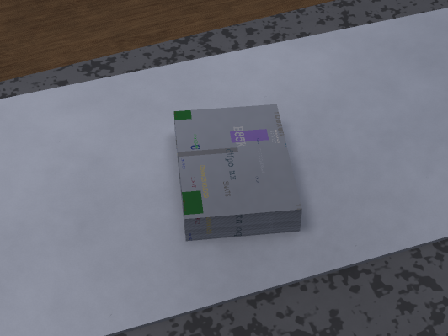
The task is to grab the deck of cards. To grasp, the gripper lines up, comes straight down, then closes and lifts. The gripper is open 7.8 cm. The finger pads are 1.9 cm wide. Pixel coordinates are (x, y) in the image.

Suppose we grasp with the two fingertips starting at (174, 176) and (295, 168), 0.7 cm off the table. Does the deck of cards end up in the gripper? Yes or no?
Yes
